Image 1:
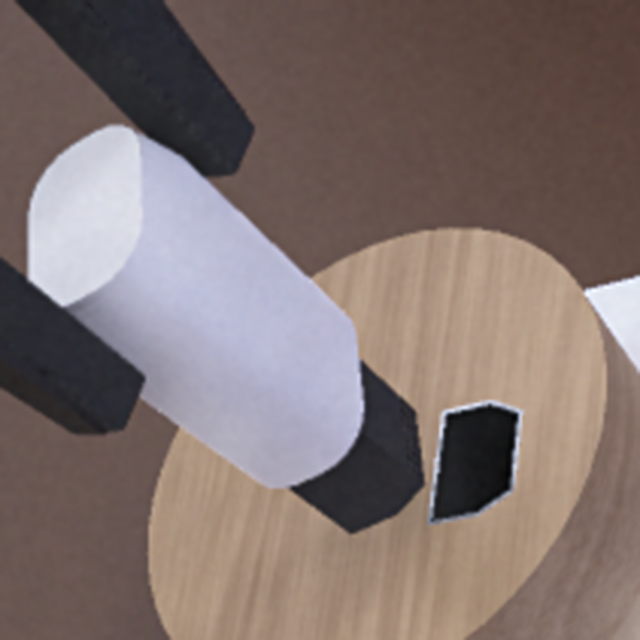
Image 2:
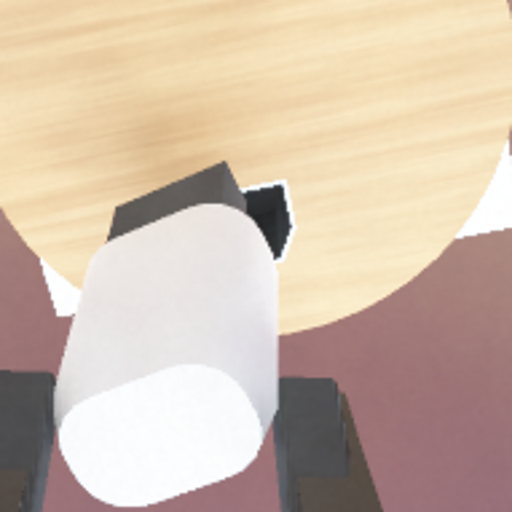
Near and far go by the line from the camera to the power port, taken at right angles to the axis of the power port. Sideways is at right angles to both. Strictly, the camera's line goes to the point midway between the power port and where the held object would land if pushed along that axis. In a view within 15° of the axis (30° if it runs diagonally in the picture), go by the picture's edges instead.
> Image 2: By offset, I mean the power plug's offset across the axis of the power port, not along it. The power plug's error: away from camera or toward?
Toward the camera.

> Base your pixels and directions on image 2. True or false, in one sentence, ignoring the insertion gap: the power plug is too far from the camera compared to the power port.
False, it is not too far from the camera.

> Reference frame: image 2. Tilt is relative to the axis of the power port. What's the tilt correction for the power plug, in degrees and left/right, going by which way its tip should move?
3° left

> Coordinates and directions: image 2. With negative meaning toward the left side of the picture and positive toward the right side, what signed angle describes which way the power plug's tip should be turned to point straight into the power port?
-3°

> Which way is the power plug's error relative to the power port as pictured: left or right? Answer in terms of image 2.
Left

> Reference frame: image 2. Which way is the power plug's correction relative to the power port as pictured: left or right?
Right

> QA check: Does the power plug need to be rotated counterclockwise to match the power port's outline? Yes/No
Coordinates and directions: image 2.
No

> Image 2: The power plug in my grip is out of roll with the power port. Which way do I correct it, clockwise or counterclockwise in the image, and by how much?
Clockwise, by 13°.

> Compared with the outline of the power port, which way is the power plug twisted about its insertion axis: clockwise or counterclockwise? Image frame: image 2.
It's twisted counterclockwise.
